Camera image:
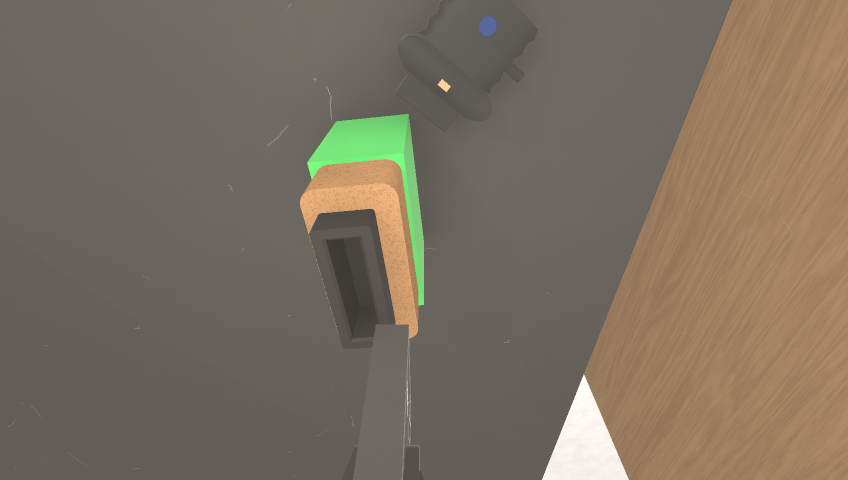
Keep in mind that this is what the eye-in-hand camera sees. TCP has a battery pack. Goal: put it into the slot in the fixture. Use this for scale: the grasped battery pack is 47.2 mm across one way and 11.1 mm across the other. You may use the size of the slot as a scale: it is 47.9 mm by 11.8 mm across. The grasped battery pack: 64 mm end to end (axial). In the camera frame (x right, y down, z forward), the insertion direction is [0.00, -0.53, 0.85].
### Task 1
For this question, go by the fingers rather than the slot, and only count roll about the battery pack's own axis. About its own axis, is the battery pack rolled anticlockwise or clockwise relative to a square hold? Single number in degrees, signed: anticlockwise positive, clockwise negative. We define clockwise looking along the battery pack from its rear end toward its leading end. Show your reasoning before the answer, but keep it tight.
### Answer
Across its leading end, its midline runs from [380, 370] to [410, 370]
Square in the fingers, that would run from [380, 370] to [410, 370]
So it's rolled about 0°
Answer: 0

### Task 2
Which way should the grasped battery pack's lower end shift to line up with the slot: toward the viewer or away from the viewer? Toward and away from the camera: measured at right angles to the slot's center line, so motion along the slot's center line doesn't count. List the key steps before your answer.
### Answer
Leading end at [395, 370], slot at [355, 294]
Gap along the axis ≈ 17.4 mm
Pushed straight in, it lands at [397, 336]
Its miss has a component of 36.6 px away from the viewer
Scale that way ≈ 1.9 px/mm
Offset = 36.6 / 1.9 = 19.3 mm
Answer: toward

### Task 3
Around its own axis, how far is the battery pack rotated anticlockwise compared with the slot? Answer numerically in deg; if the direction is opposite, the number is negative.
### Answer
-6

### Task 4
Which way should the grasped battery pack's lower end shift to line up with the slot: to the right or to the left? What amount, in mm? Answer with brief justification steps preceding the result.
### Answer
Leading end at [395, 370], slot at [355, 294]
Gap along the axis ≈ 17.4 mm
Pushed straight in, it lands at [397, 336]
Its miss has a component of 48.0 px to the right
Scale that way ≈ 2.56 px/mm
Offset = 48.0 / 2.56 = 18.8 mm
Answer: left, 18.8 mm
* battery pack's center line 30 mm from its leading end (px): [388, 450]
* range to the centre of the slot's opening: 15.2 cm
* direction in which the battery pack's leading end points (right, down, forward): [0.00, -0.53, 0.85]
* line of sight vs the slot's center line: 41°
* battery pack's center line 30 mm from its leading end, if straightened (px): [388, 450]
